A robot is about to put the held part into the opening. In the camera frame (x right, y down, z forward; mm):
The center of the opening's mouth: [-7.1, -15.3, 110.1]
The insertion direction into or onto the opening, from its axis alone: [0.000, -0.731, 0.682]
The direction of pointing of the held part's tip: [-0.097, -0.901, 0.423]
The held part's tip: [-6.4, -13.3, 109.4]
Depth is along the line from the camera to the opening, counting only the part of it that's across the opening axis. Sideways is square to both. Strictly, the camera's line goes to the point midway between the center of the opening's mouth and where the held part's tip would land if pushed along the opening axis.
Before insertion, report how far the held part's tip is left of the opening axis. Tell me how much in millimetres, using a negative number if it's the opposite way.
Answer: -1
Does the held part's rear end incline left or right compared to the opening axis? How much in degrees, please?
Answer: right, 7 degrees
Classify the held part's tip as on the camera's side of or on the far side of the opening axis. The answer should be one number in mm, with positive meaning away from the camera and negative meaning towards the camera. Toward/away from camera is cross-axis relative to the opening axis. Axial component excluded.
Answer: 1
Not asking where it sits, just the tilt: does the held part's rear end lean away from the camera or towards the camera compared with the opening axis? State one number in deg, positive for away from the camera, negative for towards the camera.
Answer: 17
